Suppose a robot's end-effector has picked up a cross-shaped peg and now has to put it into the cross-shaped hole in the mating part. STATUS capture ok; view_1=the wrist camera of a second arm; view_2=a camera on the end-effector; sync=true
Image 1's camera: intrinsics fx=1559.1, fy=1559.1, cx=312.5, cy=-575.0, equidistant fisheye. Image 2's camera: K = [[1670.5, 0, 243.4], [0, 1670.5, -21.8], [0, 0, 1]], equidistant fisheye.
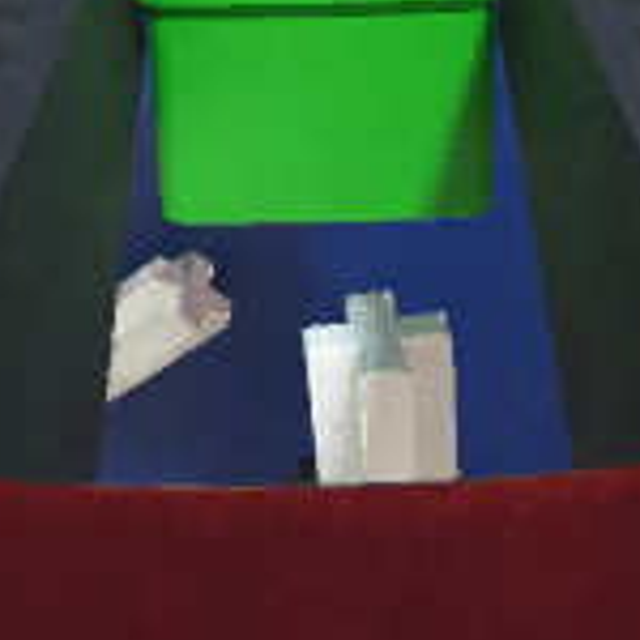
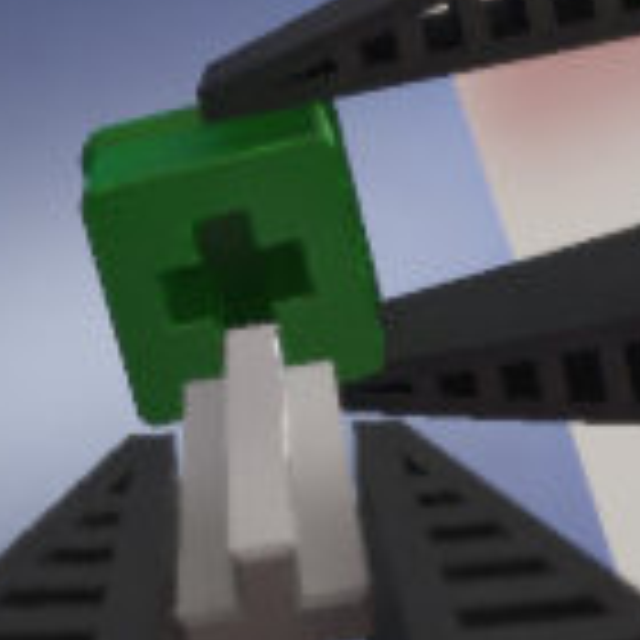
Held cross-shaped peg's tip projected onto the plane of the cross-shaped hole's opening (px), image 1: (374,147)
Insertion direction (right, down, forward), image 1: [-0.03, -1.00, -0.08]
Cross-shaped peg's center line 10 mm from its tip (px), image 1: (382,407)
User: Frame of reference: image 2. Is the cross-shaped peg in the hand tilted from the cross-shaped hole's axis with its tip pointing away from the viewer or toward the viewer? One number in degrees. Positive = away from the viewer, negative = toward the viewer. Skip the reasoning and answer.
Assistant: -3
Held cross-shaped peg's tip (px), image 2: (262,391)
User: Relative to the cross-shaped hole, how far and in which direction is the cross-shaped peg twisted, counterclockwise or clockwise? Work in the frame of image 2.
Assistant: It's twisted 5° clockwise.
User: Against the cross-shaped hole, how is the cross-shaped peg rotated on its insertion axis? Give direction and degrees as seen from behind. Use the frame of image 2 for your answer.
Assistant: Clockwise 5°
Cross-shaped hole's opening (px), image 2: (234,285)
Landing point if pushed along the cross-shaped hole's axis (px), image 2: (256,320)
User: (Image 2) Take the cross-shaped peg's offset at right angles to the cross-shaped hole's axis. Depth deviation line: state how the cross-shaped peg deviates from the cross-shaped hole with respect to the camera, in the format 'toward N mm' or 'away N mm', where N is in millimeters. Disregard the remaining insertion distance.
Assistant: away 3.9 mm
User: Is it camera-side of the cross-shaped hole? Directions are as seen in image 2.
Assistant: No.
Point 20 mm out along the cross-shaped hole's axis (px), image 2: (237,350)
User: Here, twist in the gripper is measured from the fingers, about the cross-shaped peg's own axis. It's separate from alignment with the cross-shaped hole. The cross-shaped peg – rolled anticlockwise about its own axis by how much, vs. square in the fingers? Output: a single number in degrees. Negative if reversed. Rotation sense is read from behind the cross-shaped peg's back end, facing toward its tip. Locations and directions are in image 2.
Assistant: 6
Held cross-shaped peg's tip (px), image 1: (376,330)
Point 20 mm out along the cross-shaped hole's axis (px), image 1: (330,319)
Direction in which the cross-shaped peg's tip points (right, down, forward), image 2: [-0.01, -0.16, 0.99]
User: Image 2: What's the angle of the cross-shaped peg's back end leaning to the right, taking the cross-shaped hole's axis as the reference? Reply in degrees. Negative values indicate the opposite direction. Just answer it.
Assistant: 0
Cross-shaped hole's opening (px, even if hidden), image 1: (325,142)
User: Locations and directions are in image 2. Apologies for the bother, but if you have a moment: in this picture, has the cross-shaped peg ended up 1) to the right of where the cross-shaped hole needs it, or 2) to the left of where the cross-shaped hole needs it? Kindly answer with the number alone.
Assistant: 1
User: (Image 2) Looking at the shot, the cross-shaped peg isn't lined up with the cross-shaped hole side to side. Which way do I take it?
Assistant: Left
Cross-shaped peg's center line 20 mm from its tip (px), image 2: (268,491)
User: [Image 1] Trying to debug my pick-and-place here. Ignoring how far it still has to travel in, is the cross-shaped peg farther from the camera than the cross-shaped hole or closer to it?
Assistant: Closer
